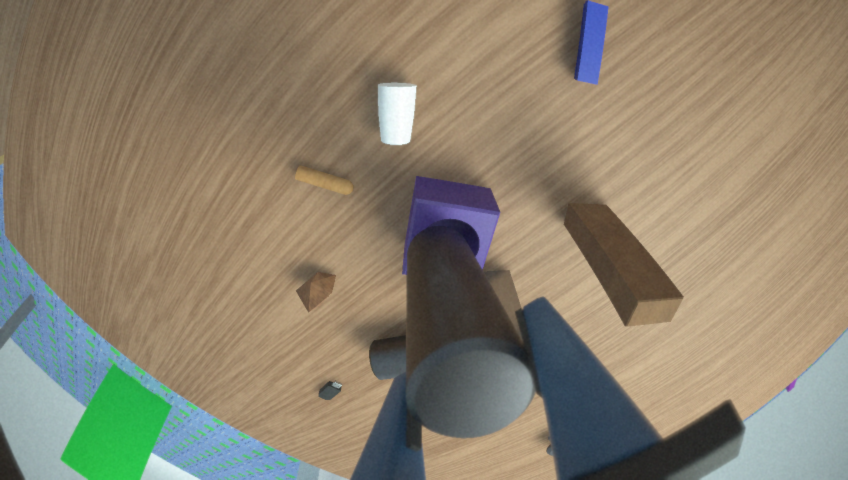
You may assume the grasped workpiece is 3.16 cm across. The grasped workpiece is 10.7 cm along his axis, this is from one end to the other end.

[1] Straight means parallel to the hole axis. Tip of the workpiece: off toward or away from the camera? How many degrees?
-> Away, 16°

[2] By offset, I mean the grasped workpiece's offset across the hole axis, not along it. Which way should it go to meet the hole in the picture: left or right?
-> Right

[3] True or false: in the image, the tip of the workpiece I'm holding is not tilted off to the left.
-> False
